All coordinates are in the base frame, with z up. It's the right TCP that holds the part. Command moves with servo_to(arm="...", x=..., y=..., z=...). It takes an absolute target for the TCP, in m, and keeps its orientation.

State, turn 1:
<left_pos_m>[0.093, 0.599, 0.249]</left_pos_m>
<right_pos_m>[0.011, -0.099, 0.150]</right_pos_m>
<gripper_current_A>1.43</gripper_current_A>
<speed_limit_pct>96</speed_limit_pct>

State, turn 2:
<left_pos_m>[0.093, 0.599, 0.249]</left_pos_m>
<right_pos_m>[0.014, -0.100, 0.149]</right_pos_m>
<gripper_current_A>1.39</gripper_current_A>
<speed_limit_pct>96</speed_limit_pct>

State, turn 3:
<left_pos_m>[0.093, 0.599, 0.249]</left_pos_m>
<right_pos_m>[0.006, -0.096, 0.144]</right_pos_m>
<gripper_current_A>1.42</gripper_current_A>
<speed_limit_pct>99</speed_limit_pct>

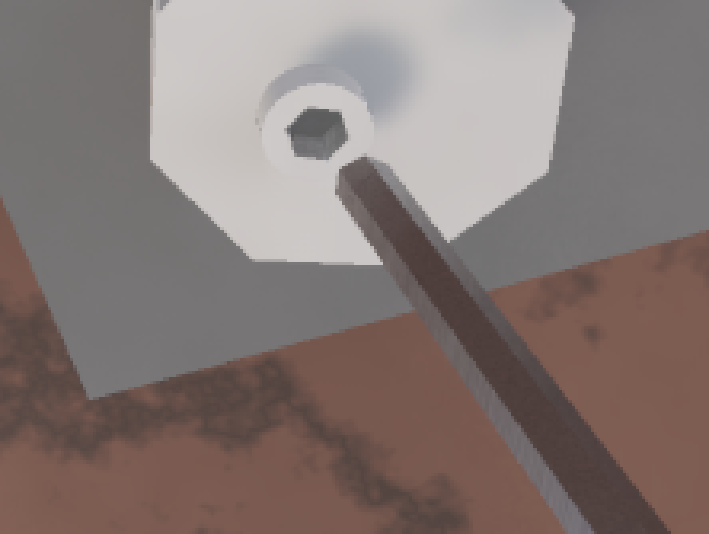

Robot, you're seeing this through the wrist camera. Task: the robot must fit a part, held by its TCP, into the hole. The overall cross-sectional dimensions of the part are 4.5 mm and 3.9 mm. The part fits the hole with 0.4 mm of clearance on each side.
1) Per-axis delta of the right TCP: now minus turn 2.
[-0.008, 0.004, -0.005]
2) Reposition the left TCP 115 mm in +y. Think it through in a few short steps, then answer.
Now at [0.093, 0.599, 0.249]
Move by [0.000, 0.115, 0.000]
x: 0.093 + 0.000 = 0.093
y: 0.599 + 0.115 = 0.714
z: 0.249 + 0.000 = 0.249
=> servo_to(arm="left", x=0.093, y=0.714, z=0.249)
